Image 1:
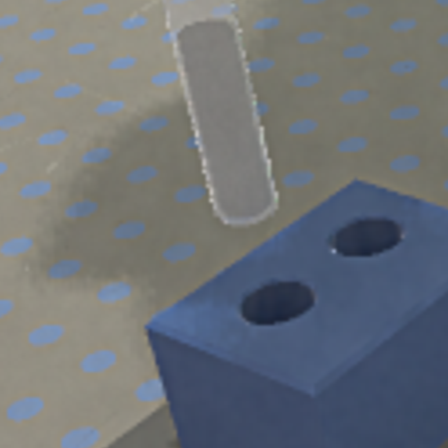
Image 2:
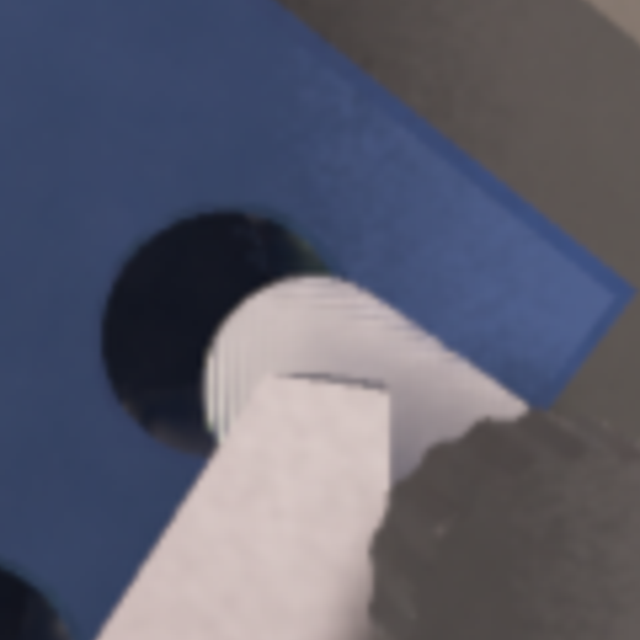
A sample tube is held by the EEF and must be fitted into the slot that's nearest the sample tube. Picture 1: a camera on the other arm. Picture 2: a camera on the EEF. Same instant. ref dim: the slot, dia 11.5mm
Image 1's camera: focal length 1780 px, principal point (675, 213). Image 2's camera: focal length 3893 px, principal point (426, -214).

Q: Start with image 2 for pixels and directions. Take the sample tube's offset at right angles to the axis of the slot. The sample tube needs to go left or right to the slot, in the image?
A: Left
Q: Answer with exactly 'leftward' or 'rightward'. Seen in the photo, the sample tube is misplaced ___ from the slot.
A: rightward
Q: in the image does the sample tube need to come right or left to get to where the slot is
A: left
